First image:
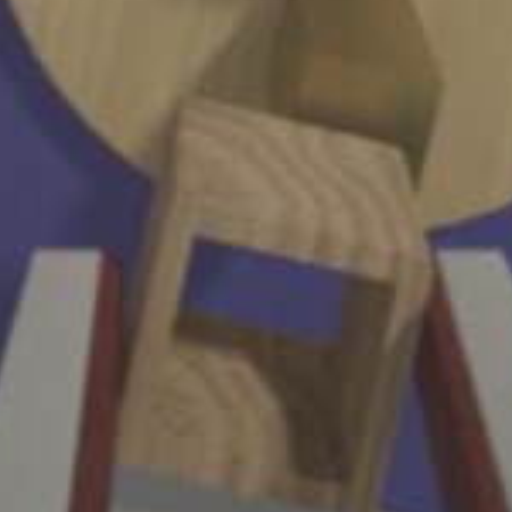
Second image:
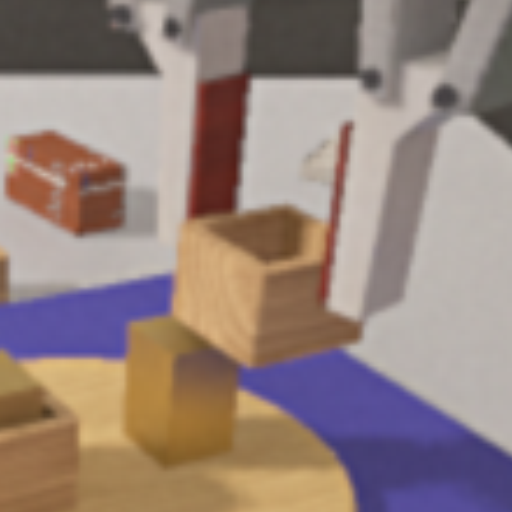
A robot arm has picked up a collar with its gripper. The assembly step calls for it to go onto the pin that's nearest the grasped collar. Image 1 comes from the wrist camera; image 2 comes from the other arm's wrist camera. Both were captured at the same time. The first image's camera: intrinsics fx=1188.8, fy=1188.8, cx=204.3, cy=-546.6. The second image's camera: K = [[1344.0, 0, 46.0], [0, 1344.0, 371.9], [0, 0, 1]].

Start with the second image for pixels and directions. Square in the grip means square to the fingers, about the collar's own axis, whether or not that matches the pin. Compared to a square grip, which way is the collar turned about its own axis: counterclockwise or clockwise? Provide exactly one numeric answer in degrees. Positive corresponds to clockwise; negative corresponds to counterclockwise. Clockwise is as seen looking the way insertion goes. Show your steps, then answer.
Across its leading end, its midline runs from [208, 340] to [319, 315]
Square in the fingers, that would run from [219, 347] to [307, 309]
So it's rolled about 13° clockwise
=> +13
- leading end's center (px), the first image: [264, 233]
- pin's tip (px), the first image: [360, 135]
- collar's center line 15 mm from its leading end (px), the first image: [269, 318]
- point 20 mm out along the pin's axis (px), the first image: [383, 235]
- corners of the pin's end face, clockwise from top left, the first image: [310, 50], [445, 84], [410, 219], [276, 185]
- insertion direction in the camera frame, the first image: [0.00, 0.00, 1.00]
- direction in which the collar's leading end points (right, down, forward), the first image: [0.01, 0.00, 1.00]
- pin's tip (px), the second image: [185, 331]
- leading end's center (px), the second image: [265, 327]
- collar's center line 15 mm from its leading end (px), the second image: [273, 264]
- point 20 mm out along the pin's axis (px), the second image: [192, 246]
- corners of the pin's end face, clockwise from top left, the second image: [128, 322], [196, 308], [243, 339], [173, 355]
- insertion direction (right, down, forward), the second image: [-0.03, 0.89, 0.46]
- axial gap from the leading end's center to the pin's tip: 2.0 mm
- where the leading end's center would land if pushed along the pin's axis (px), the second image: [264, 336]
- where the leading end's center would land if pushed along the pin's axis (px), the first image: [263, 223]
